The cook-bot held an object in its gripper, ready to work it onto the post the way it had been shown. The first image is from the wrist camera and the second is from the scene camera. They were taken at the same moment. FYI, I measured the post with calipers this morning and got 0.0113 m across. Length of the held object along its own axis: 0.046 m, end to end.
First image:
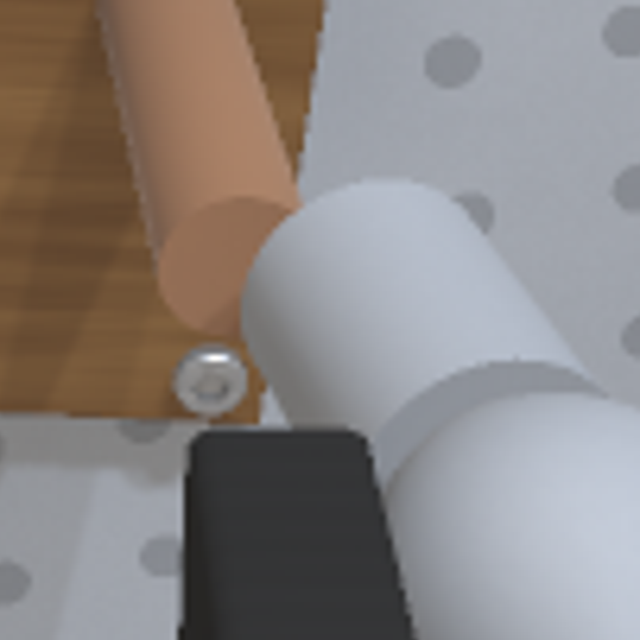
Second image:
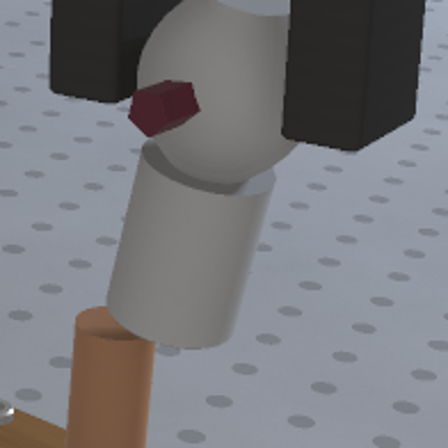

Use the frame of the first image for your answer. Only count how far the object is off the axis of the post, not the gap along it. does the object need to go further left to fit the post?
yes

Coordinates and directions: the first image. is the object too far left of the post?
no

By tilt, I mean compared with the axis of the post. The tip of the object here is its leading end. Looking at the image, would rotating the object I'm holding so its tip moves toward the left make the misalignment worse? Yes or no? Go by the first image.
Yes

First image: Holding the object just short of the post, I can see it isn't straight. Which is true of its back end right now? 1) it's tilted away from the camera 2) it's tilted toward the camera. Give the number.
1

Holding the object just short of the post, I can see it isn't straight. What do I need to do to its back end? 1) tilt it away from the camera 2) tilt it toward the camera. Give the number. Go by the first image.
2
